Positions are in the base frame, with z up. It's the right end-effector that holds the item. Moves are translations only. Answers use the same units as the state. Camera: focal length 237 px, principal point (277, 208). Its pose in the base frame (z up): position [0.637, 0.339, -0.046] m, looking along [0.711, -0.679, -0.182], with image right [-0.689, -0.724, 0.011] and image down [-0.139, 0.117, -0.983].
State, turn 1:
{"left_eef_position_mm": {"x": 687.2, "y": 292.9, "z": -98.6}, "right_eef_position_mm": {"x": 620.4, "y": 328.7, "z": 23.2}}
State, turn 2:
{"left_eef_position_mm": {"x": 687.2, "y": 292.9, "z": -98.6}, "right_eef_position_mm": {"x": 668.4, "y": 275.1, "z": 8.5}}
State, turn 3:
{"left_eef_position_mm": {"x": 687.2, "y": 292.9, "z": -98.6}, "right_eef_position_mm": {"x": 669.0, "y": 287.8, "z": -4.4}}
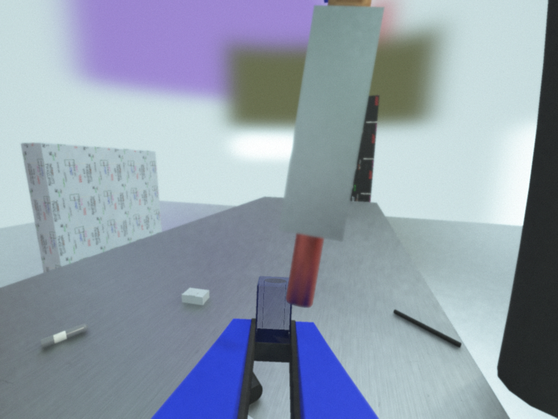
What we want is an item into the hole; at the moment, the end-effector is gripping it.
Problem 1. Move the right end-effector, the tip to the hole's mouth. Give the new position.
{"x": 686.5, "y": 279.0, "z": -8.4}
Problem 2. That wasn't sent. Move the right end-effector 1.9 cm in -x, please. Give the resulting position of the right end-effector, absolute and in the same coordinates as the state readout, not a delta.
{"x": 650.0, "y": 287.8, "z": -4.4}
